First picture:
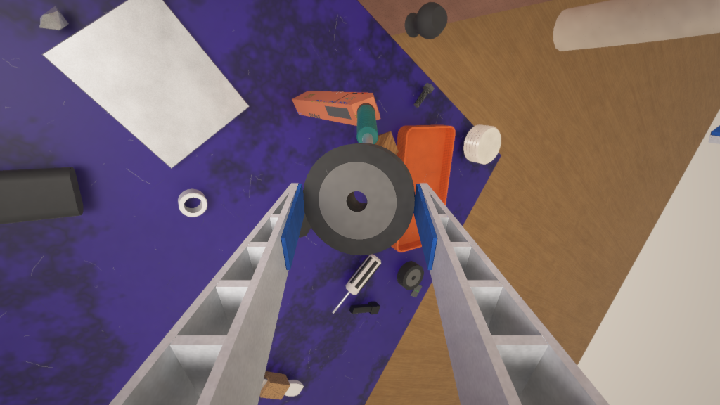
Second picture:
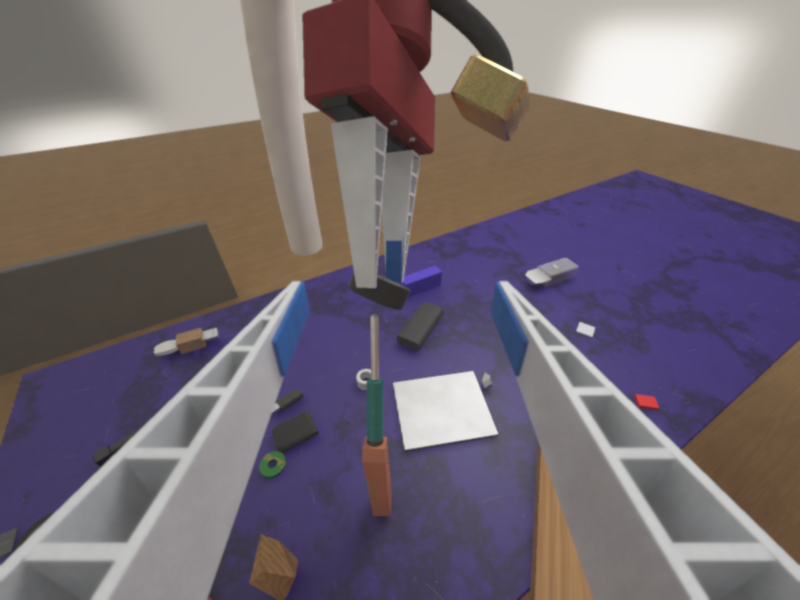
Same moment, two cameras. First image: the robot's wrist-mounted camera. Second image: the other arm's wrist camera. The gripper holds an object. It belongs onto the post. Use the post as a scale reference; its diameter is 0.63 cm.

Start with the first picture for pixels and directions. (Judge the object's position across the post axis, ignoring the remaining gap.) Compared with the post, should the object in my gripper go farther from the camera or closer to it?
It should go closer to the camera.
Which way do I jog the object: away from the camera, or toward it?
toward
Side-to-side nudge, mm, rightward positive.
3.1 mm
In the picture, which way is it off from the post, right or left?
left
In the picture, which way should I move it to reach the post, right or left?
right
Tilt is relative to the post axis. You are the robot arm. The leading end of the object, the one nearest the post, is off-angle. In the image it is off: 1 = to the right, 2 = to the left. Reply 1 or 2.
1
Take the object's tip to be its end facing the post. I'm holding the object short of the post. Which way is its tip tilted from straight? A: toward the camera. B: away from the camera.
B
